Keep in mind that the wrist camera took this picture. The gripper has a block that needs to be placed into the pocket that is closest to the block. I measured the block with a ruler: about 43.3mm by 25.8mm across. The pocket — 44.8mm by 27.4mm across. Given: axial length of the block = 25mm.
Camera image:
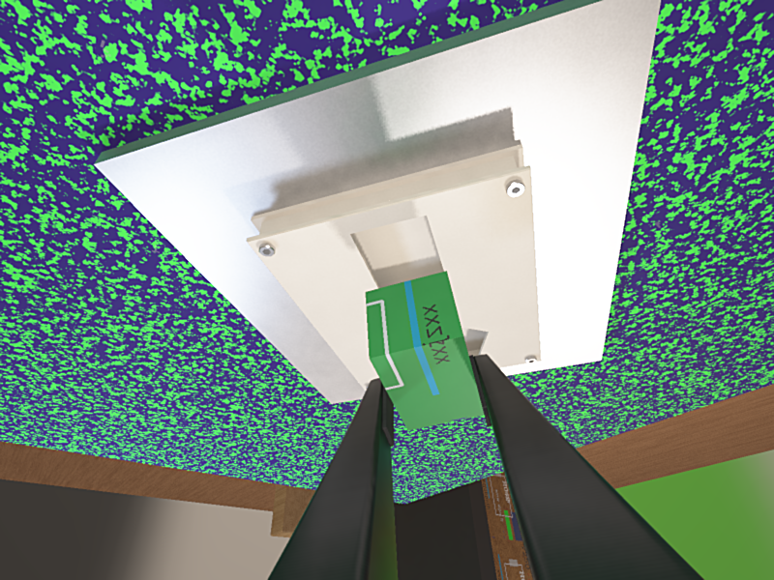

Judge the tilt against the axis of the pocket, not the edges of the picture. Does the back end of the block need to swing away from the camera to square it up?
Yes
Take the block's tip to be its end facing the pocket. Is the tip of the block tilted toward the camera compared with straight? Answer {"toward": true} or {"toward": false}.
{"toward": false}
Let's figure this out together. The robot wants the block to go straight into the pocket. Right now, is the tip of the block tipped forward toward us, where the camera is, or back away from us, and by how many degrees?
Back away from us, 6.8 degrees.
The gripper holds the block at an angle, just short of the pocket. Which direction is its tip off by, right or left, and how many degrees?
Left, 3.1 degrees
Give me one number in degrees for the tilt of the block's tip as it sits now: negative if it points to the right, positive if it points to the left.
+3.1°
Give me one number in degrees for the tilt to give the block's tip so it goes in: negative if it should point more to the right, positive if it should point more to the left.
-3.1°
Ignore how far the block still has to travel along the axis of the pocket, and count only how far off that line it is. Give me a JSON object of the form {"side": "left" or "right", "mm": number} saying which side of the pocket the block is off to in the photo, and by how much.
{"side": "right", "mm": 4.0}
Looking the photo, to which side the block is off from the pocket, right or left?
Right
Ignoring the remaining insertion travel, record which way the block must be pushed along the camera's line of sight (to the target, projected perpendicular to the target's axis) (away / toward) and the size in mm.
Away, 1.0 mm
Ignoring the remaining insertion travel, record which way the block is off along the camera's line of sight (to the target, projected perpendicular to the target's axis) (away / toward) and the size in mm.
Toward, 1.0 mm
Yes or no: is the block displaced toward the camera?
Yes
